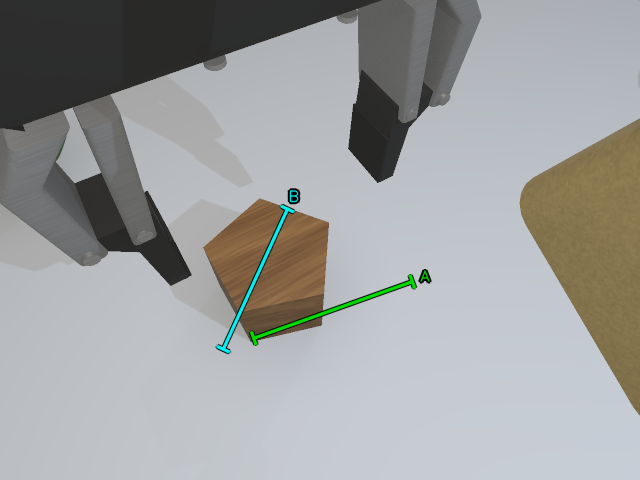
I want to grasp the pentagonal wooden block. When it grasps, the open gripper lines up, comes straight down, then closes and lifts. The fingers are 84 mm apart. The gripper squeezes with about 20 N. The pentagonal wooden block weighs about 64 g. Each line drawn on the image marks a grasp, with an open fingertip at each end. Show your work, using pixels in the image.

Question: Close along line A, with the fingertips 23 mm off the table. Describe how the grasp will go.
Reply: Open fingertips: (253, 338) and (412, 281)
Way in: a finger hits the pentagonal wooden block at (241, 301).
Answer: A finger hits the pentagonal wooden block on the way in.
